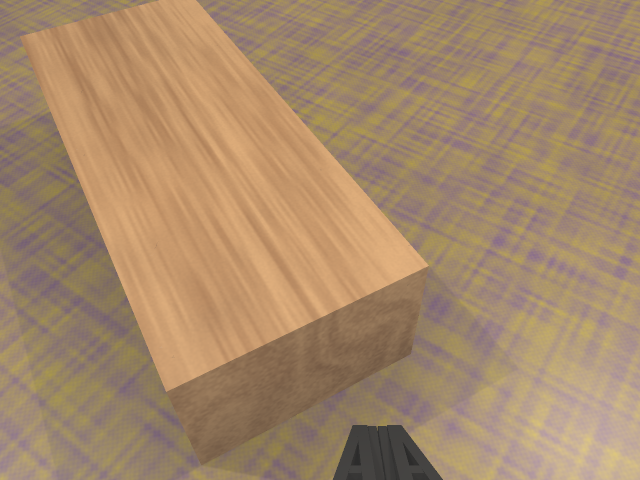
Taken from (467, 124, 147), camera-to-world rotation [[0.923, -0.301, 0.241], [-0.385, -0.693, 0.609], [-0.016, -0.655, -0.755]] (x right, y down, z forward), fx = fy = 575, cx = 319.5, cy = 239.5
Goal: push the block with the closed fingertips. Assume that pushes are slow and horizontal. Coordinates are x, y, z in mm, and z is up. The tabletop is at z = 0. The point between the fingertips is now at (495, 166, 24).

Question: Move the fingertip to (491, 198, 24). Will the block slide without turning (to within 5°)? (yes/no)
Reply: yes
